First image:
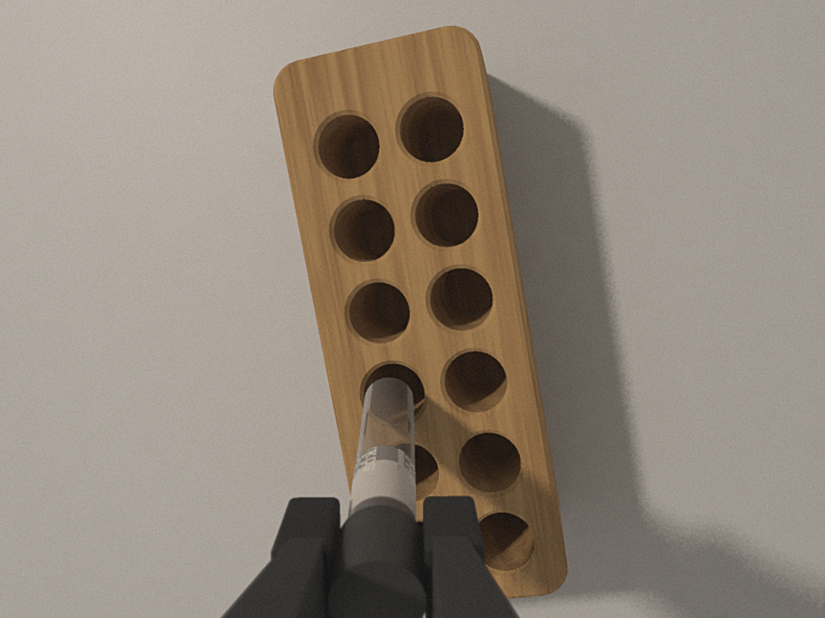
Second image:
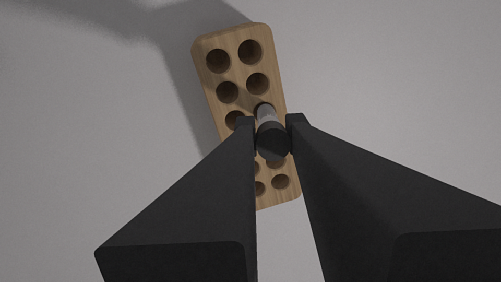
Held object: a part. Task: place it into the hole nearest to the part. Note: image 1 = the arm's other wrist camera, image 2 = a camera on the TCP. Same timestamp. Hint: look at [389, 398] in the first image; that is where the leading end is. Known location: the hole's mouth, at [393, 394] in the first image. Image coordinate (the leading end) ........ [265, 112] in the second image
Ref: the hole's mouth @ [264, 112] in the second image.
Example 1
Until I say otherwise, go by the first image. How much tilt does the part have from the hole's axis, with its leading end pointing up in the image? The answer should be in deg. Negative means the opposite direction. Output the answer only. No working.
10
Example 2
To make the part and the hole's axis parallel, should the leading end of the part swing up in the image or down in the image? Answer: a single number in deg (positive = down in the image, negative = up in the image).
10
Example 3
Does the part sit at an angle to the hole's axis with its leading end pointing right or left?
left
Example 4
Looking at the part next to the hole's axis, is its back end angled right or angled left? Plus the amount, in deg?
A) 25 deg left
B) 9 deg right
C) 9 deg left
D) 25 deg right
B
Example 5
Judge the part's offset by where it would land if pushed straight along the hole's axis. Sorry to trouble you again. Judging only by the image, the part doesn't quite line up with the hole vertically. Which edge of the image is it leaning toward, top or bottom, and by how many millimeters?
Bottom, 0.7 mm
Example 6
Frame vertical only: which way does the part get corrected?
Toward the top
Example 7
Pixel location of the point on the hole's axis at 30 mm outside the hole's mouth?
[368, 428]
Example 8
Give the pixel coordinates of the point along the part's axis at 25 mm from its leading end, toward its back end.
[386, 445]
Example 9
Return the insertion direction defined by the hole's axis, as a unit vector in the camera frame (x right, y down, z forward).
[0.15, -0.11, 0.98]
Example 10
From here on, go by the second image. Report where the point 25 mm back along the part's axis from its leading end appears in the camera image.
[267, 119]
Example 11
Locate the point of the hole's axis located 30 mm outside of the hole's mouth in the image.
[274, 129]
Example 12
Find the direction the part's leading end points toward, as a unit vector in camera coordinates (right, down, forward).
[0.01, -0.29, 0.96]
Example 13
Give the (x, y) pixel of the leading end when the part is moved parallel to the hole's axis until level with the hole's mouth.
[265, 111]
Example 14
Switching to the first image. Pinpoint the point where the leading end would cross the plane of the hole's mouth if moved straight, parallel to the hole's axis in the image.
[390, 397]
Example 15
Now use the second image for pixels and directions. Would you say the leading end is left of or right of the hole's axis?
right
